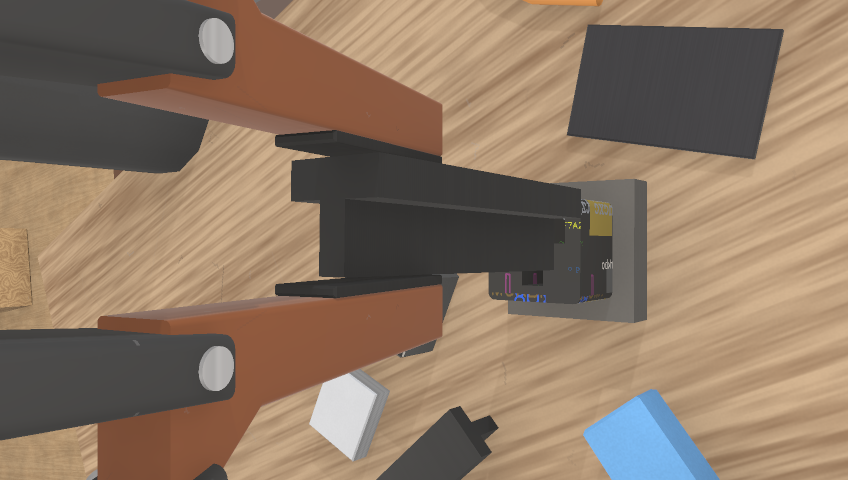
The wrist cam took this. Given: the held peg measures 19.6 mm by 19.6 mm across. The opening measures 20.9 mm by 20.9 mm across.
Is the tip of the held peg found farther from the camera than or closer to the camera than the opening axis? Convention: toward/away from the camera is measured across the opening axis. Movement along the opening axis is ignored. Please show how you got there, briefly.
Tip at [543, 230], opening at [532, 250]
Gap along the axis ≈ 29.9 mm
Pushed straight in, it lands at [592, 232]
Its miss has a component of 59.9 px closer to the camera
Scale that way ≈ 3.16 px/mm
Offset = 59.9 / 3.16 = 19.0 mm
Answer: closer

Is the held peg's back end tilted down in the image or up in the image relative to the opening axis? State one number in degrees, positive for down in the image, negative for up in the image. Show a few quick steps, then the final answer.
Tip at [543, 230]
50 mm back along its center line: [423, 222]
If it were straight, that would be at [423, 225]
The difference has a component of 3.1 px up in the image
At about 5.25 px/mm, that's 3.1 / 5.25 = 0.6 mm
Its back end leans asin(0.6 / 50) = 1° that way, so its tip points down in the image
Answer: -1
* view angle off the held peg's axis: 27°
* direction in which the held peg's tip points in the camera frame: [0.60, 0.02, 0.80]
